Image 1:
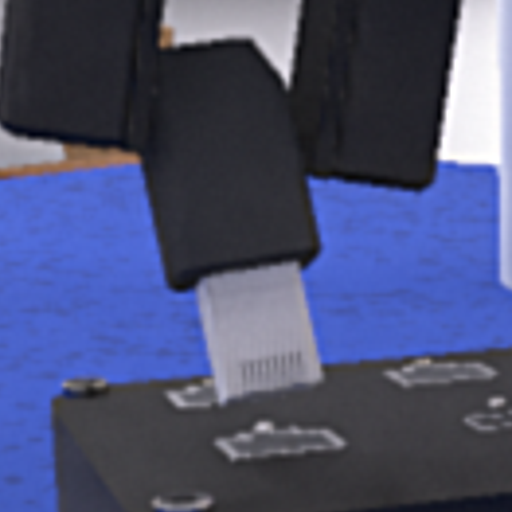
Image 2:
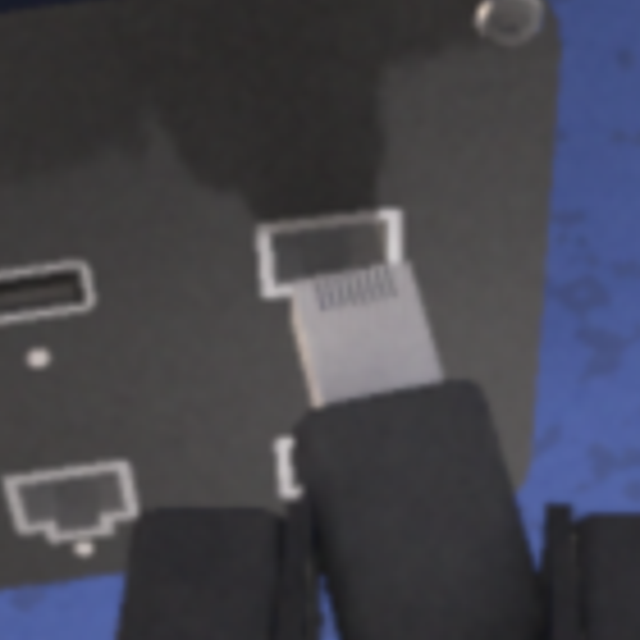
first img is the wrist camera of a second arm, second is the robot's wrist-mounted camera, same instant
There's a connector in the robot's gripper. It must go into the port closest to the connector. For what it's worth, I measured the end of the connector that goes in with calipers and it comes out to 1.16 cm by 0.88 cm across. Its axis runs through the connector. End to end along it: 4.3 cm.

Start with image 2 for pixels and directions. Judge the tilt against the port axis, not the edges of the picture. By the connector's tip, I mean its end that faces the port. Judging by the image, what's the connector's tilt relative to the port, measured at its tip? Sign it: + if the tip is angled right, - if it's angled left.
-2°
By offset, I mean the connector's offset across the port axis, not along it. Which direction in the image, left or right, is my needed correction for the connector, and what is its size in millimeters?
Left, 1.0 mm
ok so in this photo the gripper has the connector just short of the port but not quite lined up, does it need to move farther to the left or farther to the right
farther to the left
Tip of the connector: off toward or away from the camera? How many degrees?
Toward, 21°
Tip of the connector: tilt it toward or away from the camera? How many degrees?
Away, 21°
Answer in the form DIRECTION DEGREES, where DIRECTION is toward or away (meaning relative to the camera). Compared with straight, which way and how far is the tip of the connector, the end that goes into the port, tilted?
toward 21
